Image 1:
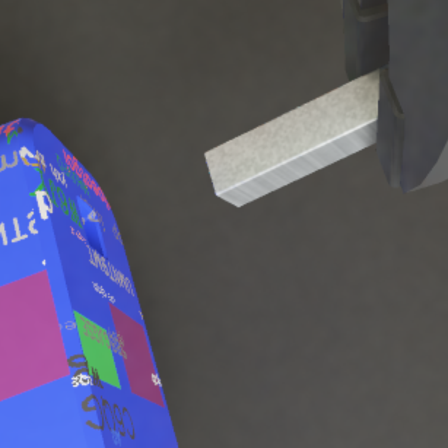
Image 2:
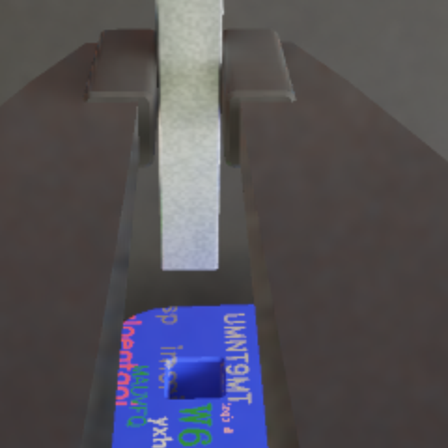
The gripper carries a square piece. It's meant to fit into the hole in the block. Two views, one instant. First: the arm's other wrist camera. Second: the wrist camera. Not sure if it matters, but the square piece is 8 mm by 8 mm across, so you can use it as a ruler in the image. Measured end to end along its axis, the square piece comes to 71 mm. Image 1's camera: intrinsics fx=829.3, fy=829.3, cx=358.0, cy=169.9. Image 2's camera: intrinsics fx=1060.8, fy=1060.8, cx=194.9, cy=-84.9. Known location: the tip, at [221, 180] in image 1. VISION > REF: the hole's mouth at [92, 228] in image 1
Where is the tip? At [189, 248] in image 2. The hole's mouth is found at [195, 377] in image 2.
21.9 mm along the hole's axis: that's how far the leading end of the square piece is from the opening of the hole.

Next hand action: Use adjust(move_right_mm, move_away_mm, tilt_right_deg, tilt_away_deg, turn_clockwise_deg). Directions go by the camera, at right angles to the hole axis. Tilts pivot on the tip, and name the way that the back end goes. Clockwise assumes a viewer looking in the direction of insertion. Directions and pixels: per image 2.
adjust(0.0, 0.0, -2, 16, 0)
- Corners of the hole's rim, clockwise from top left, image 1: [77, 196], [95, 214], [107, 258], [88, 242]
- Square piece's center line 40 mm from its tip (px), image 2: [189, 24]
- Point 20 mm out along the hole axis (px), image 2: [189, 259]
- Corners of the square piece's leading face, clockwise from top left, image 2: [162, 226], [216, 226], [217, 270], [161, 270]
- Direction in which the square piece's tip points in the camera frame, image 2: [0.00, 0.85, 0.52]
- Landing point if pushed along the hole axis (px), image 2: [195, 377]
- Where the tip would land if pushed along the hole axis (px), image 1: [92, 228]
